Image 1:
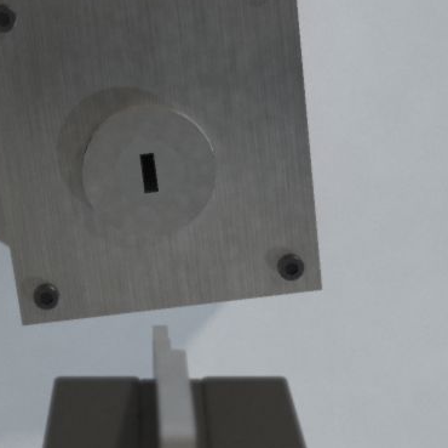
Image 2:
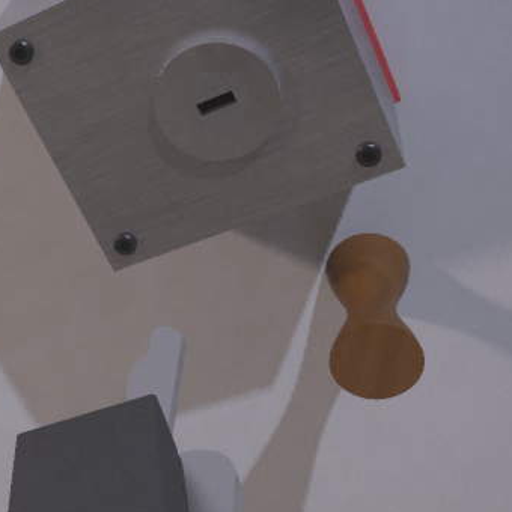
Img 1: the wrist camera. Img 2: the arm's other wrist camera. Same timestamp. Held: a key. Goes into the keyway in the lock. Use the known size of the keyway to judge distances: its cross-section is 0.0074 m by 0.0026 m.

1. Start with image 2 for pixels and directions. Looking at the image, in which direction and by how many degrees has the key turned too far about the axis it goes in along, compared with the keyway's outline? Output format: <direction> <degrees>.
clockwise 7
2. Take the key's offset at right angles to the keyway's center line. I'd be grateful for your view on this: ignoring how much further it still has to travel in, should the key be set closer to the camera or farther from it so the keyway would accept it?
closer
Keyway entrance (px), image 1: (149, 173)
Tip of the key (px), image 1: (159, 332)
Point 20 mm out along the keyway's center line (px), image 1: (151, 206)
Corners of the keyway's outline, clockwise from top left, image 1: (139, 154), (153, 152), (158, 191), (144, 193)
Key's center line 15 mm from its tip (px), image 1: (163, 386)
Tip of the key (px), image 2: (162, 332)
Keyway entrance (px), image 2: (216, 103)
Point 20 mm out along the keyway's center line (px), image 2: (209, 146)
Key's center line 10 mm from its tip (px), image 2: (154, 376)
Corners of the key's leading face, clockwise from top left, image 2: (153, 328), (167, 325), (171, 336), (157, 339)
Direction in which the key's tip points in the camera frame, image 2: [0.17, -0.51, 0.84]
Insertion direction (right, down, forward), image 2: [0.17, -0.51, 0.84]
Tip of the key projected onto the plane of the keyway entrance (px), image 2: (205, 108)
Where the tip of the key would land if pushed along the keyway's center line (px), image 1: (147, 160)
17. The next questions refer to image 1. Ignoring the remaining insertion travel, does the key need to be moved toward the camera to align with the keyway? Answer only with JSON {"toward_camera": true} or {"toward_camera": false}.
{"toward_camera": false}
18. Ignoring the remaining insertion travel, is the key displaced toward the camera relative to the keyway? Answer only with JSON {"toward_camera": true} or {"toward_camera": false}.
{"toward_camera": true}
